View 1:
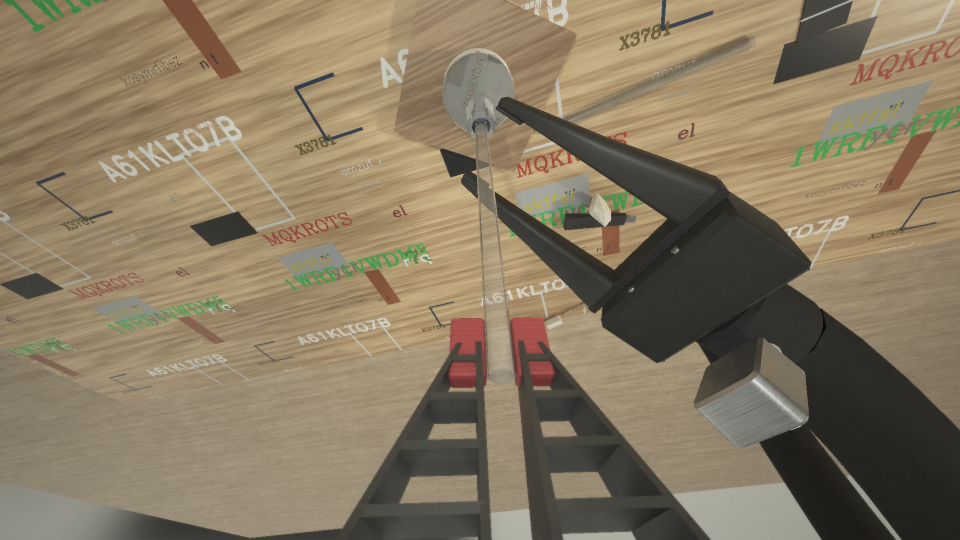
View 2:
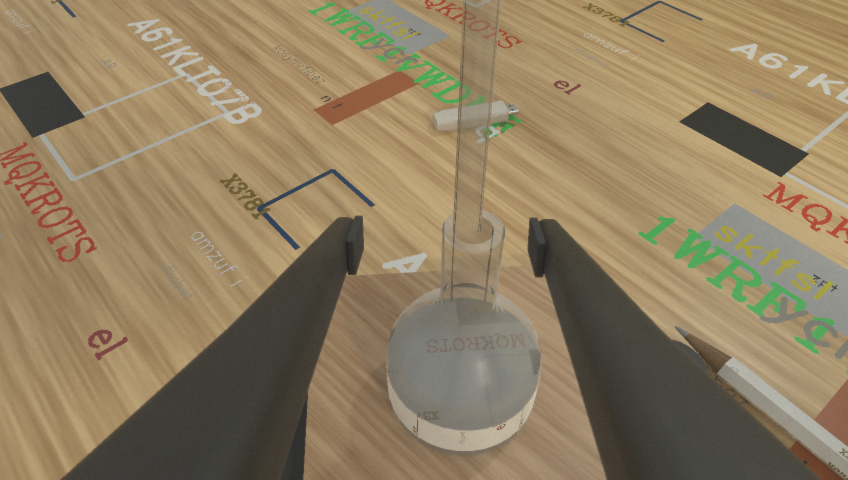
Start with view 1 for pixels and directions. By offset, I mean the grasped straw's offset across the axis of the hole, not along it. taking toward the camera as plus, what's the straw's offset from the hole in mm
-2.1 mm

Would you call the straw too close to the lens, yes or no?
No
